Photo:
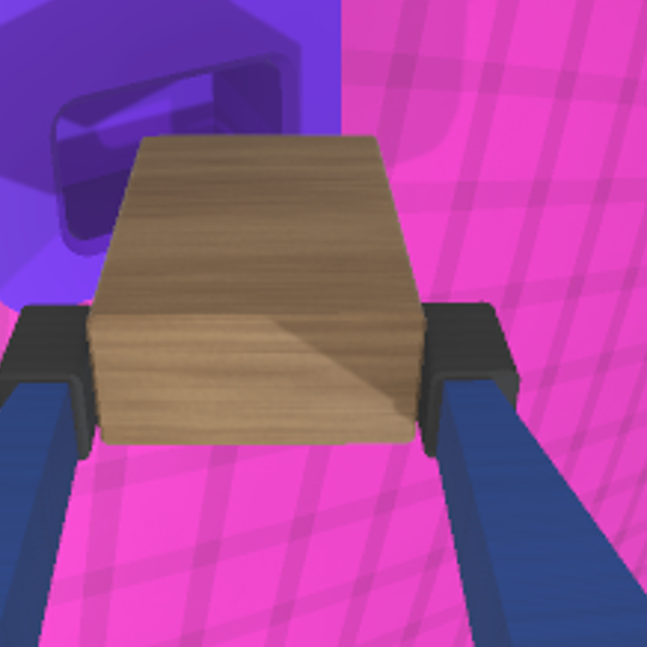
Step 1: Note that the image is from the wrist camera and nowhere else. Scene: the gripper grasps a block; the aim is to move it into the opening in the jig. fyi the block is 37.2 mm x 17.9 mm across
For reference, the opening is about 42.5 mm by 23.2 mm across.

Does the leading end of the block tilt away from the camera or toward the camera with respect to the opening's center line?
Away
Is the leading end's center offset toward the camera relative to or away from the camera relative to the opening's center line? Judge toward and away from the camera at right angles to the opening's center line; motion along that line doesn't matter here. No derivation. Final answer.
Away
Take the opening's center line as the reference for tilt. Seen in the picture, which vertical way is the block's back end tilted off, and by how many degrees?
Down, 20.7°
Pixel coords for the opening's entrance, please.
[183, 151]
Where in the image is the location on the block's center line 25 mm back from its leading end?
[258, 258]
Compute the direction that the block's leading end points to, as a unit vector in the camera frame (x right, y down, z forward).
[-0.01, -0.49, 0.87]
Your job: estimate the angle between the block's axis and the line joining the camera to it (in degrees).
23.5°
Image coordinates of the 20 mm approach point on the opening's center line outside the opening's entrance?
[252, 190]
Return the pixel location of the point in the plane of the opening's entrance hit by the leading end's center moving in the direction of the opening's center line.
[219, 163]
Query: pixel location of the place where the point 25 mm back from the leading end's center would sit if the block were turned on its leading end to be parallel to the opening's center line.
[359, 242]
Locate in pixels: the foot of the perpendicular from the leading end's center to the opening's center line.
[223, 173]
